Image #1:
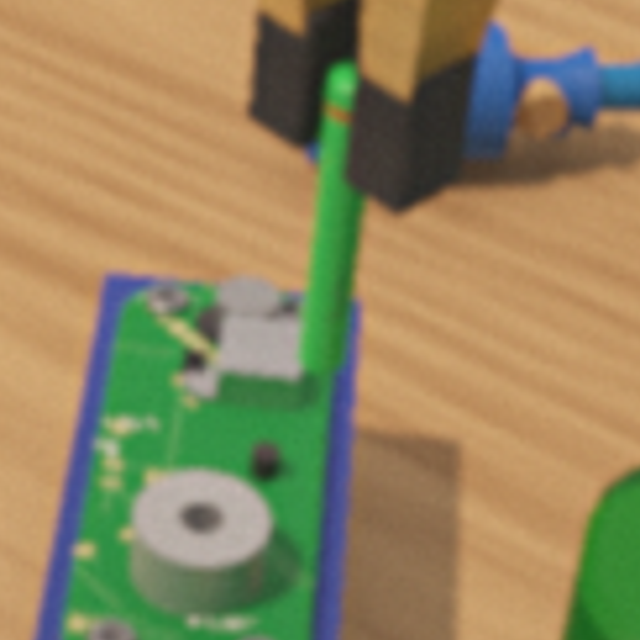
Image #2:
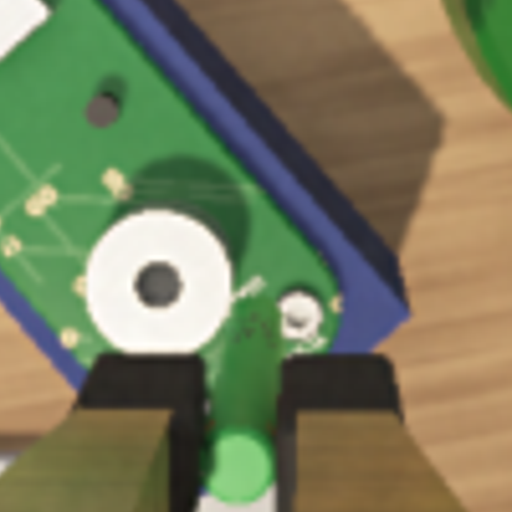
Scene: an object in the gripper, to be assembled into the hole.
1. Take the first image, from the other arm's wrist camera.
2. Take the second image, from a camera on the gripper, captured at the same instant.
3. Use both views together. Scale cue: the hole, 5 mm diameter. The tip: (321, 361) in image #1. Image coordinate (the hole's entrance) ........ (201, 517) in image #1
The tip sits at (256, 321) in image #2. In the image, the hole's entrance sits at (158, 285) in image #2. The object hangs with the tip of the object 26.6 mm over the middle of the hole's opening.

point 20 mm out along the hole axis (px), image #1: (215, 371)
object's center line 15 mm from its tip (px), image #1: (336, 238)
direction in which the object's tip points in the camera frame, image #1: [-0.02, 0.74, 0.67]
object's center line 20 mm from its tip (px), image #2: (246, 399)
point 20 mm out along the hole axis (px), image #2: (133, 338)
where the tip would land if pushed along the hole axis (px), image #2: (267, 253)
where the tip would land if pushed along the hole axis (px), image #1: (295, 560)
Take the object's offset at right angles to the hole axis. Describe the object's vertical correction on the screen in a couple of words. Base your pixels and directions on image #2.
Move it down
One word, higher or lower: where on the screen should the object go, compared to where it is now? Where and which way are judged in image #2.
lower
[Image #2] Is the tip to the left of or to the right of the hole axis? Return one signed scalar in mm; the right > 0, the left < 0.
10.8
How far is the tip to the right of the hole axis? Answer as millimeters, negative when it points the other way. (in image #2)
10.8
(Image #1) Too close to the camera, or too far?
Too close.
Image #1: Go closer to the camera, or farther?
Farther.
